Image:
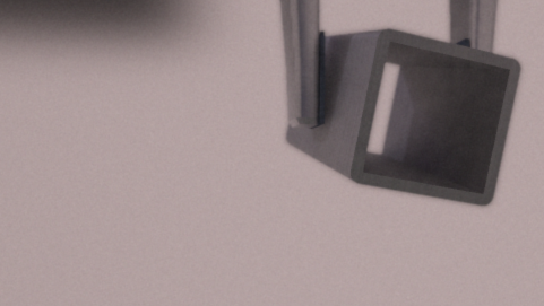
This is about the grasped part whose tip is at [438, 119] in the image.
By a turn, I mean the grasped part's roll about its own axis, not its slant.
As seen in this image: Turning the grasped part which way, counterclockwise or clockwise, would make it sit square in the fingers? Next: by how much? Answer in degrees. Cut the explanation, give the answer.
10° counterclockwise

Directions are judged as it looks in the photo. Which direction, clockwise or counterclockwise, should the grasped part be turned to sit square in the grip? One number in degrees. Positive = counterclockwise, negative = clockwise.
10

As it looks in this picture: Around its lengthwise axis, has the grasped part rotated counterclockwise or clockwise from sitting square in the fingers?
clockwise
